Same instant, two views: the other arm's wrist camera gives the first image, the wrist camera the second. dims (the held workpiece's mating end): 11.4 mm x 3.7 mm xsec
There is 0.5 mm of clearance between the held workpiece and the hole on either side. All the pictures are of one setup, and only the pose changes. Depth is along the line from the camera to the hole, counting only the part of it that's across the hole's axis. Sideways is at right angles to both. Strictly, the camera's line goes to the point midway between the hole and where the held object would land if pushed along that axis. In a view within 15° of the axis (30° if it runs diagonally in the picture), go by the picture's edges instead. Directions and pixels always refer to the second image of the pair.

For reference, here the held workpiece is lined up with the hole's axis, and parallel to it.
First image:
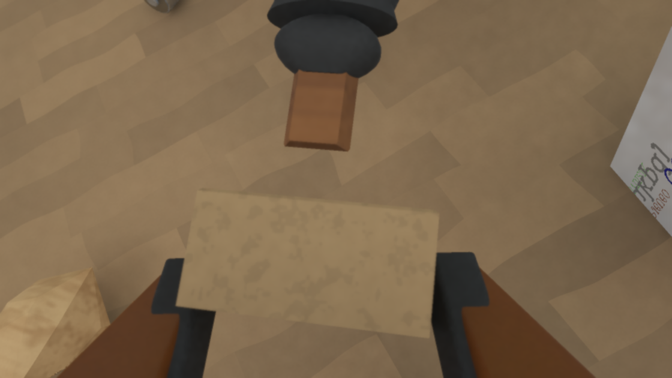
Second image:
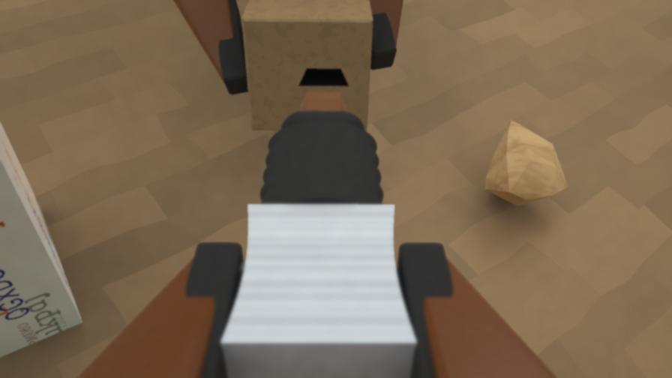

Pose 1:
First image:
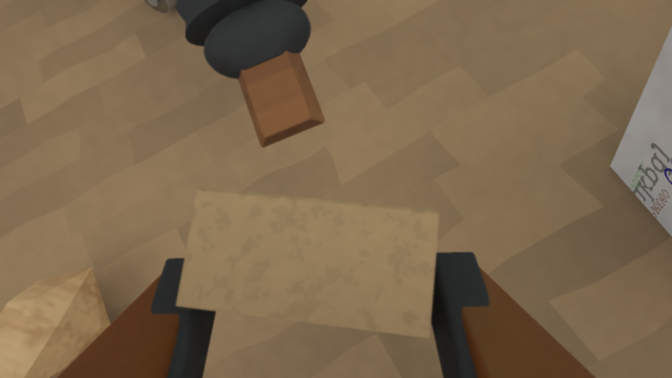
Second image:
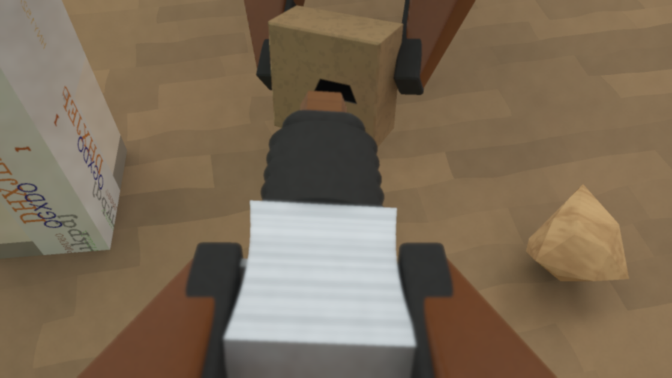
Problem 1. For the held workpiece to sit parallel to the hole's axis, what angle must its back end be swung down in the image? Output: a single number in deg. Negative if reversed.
-20

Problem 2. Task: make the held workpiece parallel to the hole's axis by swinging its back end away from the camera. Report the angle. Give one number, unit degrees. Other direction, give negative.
+19

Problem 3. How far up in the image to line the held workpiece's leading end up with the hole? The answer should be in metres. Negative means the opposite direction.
-0.0003

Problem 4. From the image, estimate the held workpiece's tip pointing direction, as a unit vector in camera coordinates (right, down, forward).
[-0.01, -0.59, 0.81]

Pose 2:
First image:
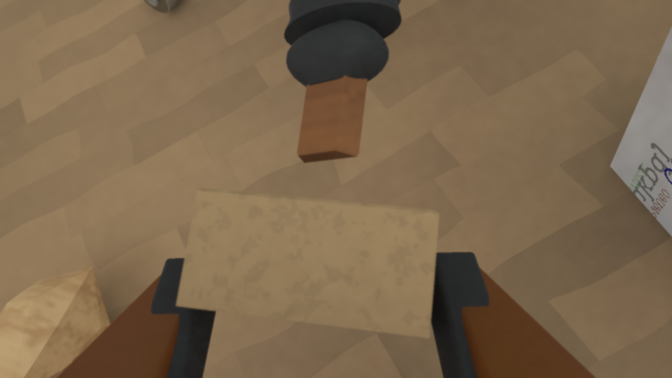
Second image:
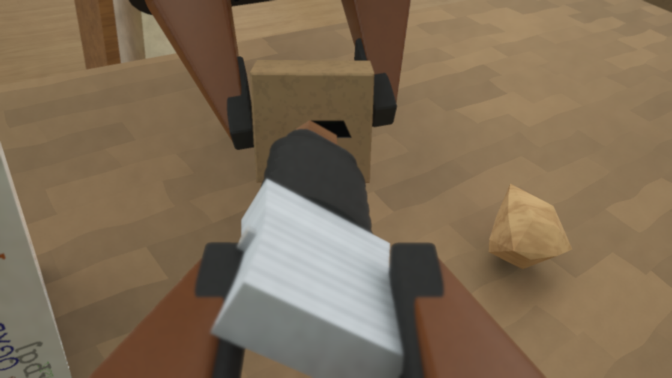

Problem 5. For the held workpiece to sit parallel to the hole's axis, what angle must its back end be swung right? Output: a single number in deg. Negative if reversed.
0

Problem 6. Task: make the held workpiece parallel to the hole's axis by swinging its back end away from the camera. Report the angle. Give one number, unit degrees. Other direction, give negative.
-2

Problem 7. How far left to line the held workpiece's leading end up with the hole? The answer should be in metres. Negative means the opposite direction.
-0.0021

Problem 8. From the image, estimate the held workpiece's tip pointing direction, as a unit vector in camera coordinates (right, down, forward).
[-0.02, -0.45, 0.89]
